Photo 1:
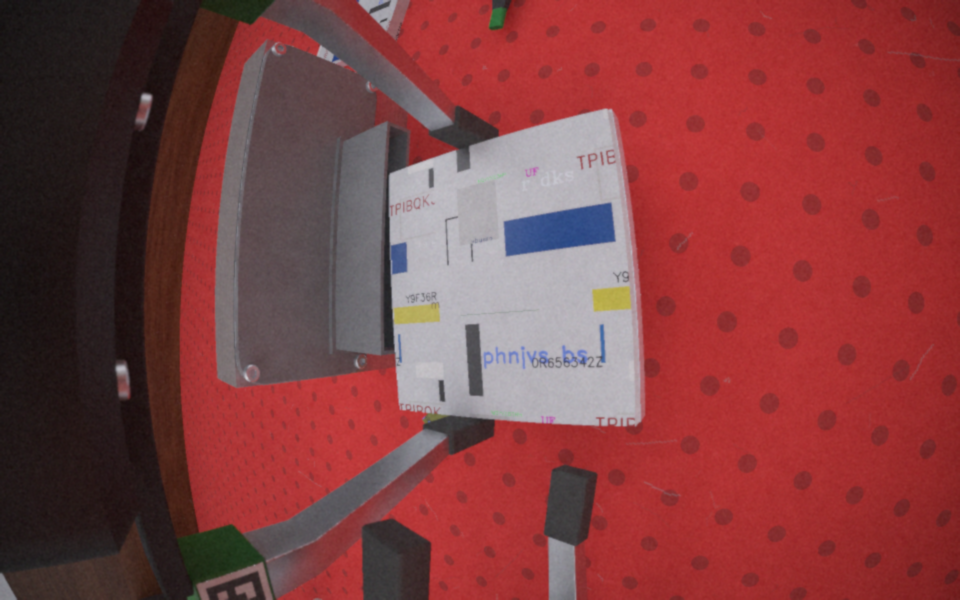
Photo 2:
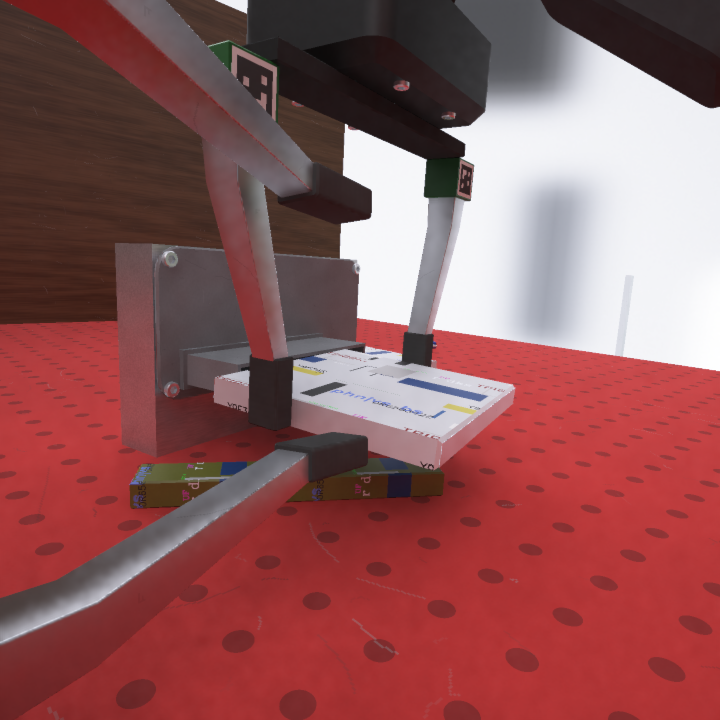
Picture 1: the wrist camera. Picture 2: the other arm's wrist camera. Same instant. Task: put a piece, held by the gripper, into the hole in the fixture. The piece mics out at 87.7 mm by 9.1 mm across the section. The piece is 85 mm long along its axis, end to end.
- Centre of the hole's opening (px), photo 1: (394, 234)
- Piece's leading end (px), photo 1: (398, 289)
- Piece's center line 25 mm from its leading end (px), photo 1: (452, 282)
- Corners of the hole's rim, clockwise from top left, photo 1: (390, 125), (407, 132), (403, 348), (384, 350)
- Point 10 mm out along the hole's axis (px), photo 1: (412, 231)
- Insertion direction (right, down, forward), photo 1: [-0.82, 0.00, 0.57]
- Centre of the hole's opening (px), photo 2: (311, 365)
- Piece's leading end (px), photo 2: (288, 370)
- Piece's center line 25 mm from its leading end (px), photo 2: (337, 383)
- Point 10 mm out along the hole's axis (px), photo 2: (328, 368)
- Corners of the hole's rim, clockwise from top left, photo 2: (240, 367), (363, 346), (362, 364), (240, 392)
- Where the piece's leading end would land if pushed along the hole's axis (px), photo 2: (280, 369)
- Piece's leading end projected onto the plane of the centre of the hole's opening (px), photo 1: (390, 289)

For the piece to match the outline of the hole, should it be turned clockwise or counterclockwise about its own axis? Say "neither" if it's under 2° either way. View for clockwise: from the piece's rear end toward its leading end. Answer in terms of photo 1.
neither

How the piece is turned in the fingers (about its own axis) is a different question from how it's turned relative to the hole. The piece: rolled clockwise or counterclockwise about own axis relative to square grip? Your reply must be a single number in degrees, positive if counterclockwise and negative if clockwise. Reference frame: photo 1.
0

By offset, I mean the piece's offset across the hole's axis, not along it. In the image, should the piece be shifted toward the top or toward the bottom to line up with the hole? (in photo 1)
Toward the top

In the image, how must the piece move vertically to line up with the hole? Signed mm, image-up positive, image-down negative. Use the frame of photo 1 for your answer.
+21 mm

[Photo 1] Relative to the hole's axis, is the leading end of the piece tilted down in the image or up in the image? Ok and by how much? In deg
3° down

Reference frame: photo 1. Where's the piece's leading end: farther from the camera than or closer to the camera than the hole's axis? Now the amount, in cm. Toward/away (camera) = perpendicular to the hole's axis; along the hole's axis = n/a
0.5 cm closer

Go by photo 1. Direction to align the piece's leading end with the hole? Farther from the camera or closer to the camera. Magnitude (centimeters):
0.5 cm farther

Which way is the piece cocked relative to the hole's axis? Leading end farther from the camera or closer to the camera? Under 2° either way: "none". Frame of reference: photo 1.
Closer

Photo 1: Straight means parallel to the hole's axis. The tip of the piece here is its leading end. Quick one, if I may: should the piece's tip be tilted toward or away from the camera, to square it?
Away

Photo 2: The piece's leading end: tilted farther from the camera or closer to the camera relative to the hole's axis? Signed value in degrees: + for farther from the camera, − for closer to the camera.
-5
